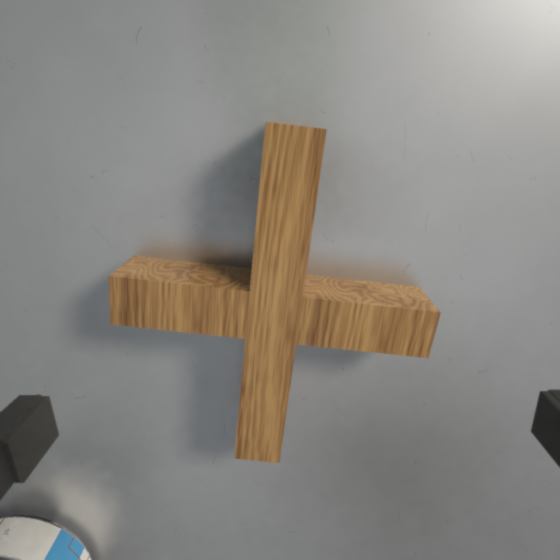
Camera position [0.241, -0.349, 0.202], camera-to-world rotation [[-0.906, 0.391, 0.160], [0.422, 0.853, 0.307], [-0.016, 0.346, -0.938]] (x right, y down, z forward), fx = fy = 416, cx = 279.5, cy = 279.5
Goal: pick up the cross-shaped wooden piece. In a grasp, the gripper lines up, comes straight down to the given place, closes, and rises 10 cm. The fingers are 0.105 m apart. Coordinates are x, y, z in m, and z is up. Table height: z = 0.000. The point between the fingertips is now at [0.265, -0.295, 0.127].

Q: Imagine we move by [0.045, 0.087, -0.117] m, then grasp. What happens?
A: It's held firmly, and lifts cleanly.

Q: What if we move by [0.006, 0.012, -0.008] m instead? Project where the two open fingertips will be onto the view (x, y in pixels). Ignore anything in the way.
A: [81, 439] and [502, 436]

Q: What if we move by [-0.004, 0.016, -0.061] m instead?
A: [175, 337] and [462, 333]

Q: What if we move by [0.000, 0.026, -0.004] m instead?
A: [124, 483] and [550, 481]
